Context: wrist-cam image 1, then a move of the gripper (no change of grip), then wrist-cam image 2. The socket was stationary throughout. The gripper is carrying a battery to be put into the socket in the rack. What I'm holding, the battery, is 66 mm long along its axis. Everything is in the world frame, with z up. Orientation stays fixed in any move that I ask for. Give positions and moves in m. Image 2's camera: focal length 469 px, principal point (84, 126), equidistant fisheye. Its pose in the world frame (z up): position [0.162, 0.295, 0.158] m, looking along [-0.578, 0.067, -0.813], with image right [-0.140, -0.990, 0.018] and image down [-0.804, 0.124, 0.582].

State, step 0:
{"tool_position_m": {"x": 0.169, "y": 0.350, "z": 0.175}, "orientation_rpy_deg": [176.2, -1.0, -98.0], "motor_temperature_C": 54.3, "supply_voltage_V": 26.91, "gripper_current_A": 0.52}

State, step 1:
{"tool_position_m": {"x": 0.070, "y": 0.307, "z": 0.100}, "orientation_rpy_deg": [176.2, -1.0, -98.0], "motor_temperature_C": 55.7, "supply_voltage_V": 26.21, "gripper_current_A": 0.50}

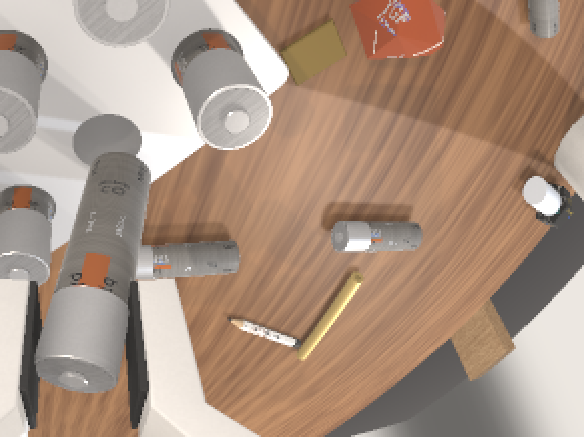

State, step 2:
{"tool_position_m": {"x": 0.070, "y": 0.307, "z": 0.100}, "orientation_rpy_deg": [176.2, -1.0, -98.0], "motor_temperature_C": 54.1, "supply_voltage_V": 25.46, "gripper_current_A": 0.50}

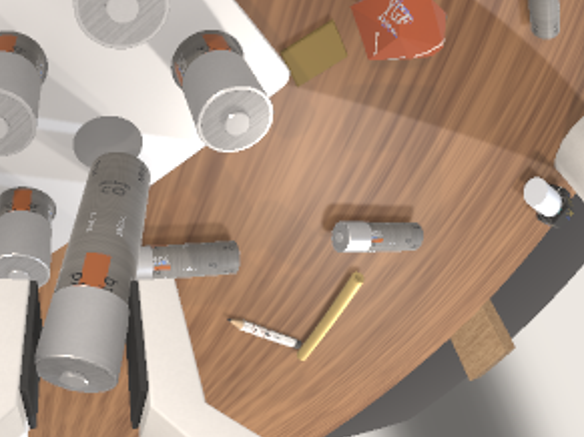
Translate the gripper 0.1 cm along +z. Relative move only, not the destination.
{"x": 0.000, "y": 0.000, "z": 0.001}
